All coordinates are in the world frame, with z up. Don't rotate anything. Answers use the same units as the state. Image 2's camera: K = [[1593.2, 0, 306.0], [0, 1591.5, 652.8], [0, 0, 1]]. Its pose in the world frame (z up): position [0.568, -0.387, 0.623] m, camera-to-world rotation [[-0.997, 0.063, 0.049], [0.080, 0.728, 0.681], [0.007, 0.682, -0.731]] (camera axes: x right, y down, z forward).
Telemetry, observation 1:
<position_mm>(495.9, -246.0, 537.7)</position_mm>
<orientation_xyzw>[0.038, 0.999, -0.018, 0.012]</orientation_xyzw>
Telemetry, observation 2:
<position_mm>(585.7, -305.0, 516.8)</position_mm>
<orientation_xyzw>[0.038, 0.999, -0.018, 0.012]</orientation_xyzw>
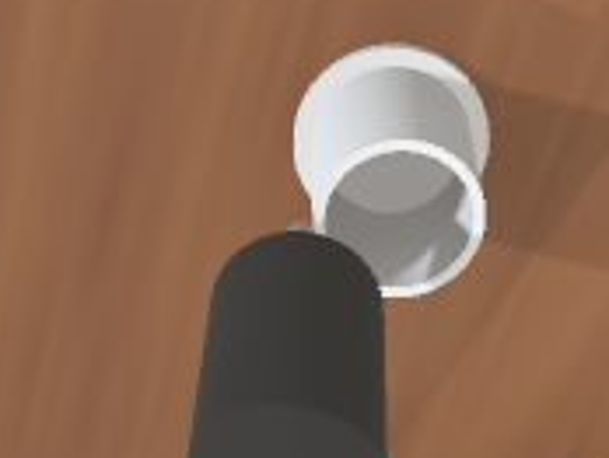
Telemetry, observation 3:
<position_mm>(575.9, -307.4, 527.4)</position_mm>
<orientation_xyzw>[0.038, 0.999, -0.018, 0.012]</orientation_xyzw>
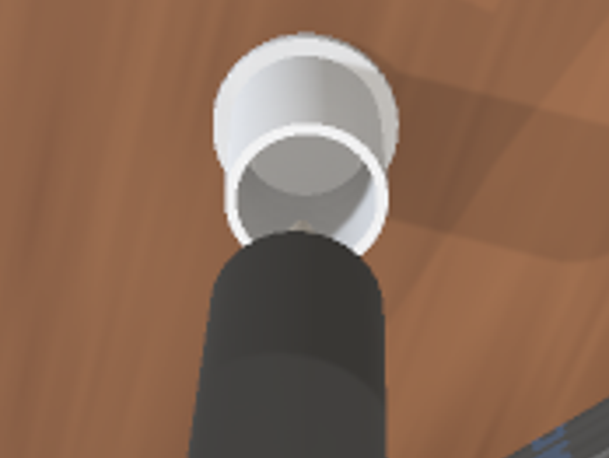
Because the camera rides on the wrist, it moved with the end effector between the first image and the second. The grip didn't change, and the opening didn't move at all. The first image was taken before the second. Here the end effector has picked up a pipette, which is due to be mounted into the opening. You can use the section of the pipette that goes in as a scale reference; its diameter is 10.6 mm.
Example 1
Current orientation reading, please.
[0.038, 0.999, -0.018, 0.012]

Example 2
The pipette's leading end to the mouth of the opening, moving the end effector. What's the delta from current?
(-0.4, 2.3, -10.8)
